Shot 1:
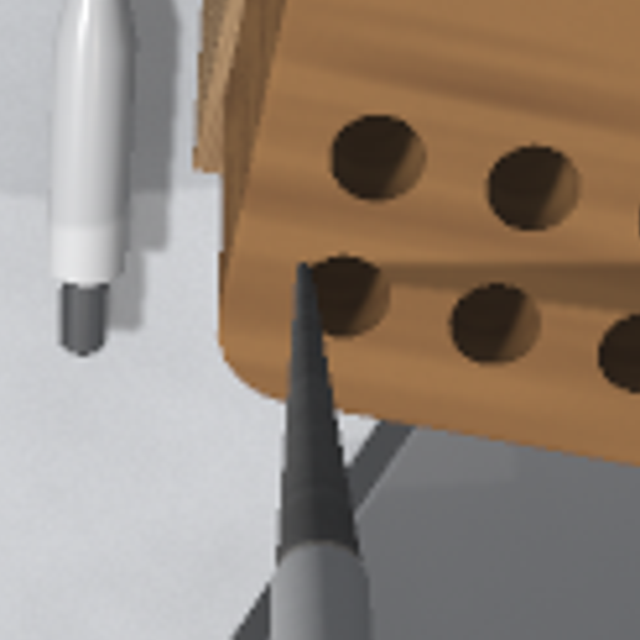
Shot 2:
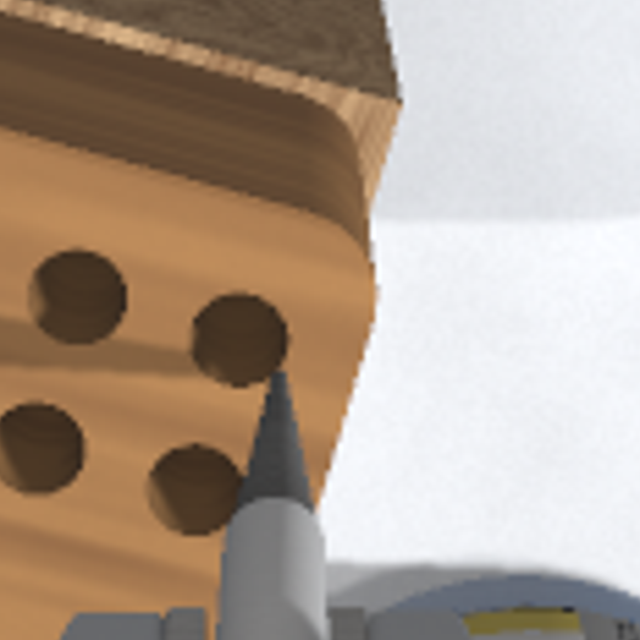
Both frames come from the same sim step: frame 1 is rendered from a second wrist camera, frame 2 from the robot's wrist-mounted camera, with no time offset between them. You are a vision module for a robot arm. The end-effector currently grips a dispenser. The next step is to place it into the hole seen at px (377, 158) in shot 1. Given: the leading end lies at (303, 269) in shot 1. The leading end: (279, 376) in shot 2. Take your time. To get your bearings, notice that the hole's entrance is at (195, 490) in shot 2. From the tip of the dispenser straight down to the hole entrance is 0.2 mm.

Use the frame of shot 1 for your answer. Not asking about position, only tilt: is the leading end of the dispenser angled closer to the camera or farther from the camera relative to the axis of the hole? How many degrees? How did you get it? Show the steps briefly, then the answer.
If it were straight, the dispenser would be seen about 28° from end-on
It's seen about 30° from end-on
Its tail end leans 30 - 28 = 2° farther from the camera, so its leading end points closer to the camera
So: 2 degrees closer
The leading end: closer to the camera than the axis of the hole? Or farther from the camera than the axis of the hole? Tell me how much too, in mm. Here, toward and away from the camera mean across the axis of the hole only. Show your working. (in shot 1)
Shot 1: leading end at (303, 269), hole at (377, 158)
Shot 2: leading end at (279, 376), hole at (195, 490)
Let g be the gap along the axis, d the offset away from shot 1's camera, and s the offset to the right in shot 1
s ≈ -5.9 mm
In shot 1 it looks 7.7 mm out along the axis: 0.43 g + 0.9 d + 0.03 s = 7.7
In shot 2 it looks -8.5 mm out along the axis: 0.32 g - 0.95 d + 0.05 s = -8.5
Solving: g = 0.1 mm, d = 8.7 mm
So: 8.7 mm farther
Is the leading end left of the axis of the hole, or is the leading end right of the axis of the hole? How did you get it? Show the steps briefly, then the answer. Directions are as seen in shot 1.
Leading end at (303, 269), hole at (377, 158)
Gap along the axis ≈ 0.2 mm
Pushed straight in, it lands at (303, 268)
Its miss has a component of 80.1 px left
Scale that way ≈ 13.65 px/mm
Offset = 80.1 / 13.65 = 5.9 mm
So: left
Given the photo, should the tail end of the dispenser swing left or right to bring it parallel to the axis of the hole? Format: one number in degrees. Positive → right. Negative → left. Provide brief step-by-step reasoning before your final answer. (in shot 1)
Leading end at (303, 269)
30 mm back along its center line: (315, 501)
If it were straight, that would be at (309, 490)
The difference has a component of 5.6 px right
At about 15.52 px/mm, that's 5.6 / 15.52 = 0.4 mm
Its tail end leans asin(0.4 / 30) = 1° that way, so its leading end points left
So: -1
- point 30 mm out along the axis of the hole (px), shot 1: (395, 367)
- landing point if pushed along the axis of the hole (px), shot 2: (279, 375)
